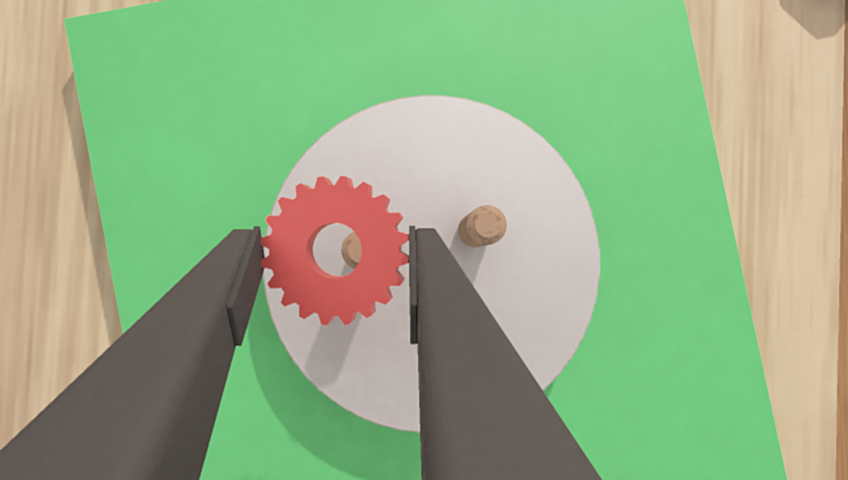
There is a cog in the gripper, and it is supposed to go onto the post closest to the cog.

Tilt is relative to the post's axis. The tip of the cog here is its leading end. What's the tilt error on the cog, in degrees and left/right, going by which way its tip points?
4° right
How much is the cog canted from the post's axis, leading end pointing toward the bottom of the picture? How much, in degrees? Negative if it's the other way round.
-3
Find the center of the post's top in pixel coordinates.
(360, 250)
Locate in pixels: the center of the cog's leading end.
(339, 249)
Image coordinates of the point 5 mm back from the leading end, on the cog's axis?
(335, 250)
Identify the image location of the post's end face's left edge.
(348, 250)
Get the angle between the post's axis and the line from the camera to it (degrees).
4 degrees
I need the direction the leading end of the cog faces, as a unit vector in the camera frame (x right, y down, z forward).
[0.04, -0.02, 1.00]
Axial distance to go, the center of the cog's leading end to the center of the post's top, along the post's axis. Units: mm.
Hard to tell when looking along the axis: about 10 to 27 mm. A look from the side would help.
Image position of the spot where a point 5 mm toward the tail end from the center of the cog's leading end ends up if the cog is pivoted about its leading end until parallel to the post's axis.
(337, 249)
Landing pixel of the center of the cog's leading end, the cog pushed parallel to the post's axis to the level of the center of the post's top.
(348, 251)
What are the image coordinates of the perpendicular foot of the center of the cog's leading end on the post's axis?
(353, 248)
